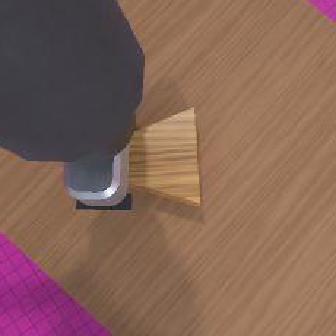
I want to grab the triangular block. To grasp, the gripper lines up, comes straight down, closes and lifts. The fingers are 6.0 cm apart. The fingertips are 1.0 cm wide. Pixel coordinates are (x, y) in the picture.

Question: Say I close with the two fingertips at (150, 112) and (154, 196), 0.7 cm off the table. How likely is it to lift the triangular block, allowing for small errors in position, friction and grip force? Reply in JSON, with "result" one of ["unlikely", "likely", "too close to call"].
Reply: {"result": "too close to call"}
